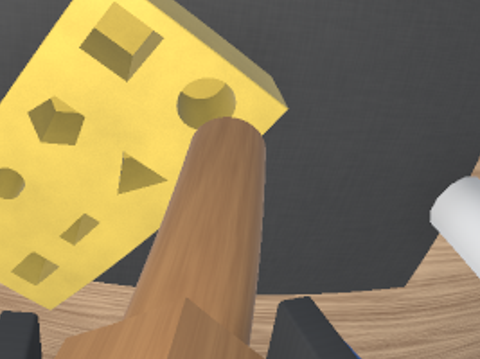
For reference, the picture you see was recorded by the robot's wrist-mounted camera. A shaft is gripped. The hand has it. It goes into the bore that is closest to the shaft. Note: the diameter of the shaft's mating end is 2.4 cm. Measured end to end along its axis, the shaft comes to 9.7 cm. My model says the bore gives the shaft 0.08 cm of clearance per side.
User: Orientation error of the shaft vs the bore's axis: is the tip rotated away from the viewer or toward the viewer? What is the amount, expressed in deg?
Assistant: away, 5 degrees

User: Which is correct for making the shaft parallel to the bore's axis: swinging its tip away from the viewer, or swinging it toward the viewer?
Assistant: toward

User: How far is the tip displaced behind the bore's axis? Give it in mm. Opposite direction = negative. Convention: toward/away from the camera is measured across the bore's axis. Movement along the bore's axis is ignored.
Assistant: -10
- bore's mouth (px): [206, 105]
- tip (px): [227, 151]
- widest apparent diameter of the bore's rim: 60 px
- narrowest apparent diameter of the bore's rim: 52 px
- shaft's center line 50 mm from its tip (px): [203, 266]
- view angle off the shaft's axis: 31 degrees
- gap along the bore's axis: 50 mm
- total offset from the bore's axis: 11 mm
